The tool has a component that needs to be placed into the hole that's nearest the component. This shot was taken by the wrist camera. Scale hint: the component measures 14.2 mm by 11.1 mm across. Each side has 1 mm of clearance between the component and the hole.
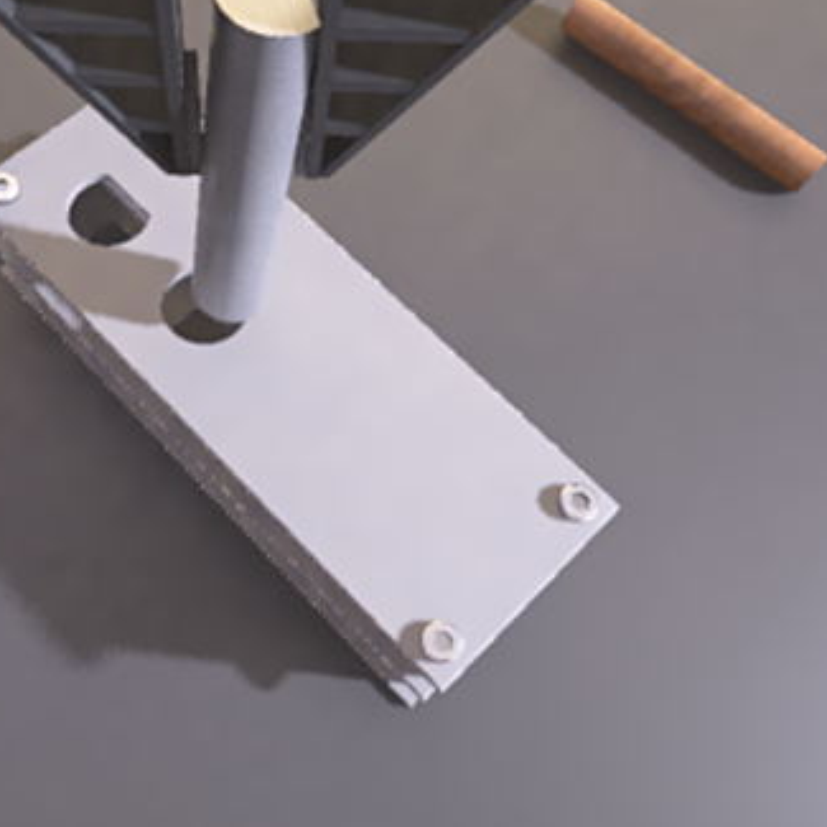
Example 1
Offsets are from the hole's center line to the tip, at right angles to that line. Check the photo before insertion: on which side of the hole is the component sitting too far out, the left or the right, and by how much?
The right, 5.0 mm

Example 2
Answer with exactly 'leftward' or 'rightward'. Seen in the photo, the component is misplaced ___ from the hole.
rightward

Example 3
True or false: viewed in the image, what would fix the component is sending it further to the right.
False

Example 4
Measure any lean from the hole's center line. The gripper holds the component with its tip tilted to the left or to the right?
The tip is tilted to the left.

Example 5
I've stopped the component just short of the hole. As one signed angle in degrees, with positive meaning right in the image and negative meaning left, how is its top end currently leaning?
5°

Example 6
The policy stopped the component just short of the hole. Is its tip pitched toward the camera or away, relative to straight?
Its tip is pitched toward the camera.

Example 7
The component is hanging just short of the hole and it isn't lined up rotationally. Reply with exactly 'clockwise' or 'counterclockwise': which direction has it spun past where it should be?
clockwise
